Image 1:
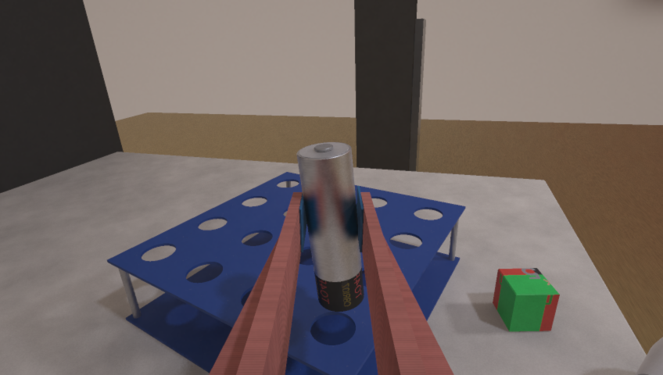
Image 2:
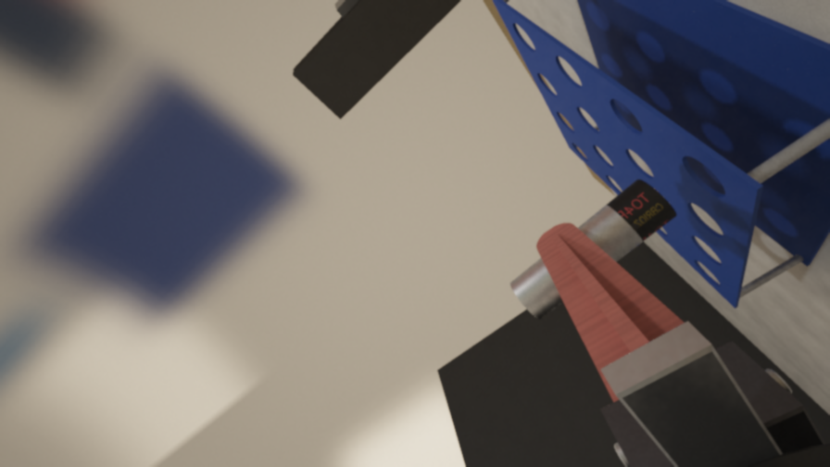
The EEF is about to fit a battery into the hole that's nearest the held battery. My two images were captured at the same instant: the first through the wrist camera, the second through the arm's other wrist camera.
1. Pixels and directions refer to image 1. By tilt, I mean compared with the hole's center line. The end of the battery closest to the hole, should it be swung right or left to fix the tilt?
It should be swung left.
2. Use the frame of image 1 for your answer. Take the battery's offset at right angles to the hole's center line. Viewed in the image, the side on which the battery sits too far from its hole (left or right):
Right
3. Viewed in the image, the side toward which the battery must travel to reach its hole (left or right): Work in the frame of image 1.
Left
